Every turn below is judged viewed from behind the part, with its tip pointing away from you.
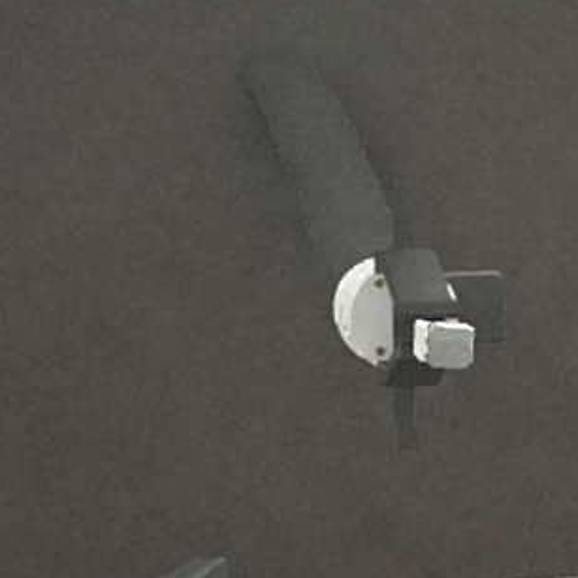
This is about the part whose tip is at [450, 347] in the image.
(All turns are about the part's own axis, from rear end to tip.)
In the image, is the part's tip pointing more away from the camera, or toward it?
toward
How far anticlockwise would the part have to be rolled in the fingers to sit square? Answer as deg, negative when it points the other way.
-4
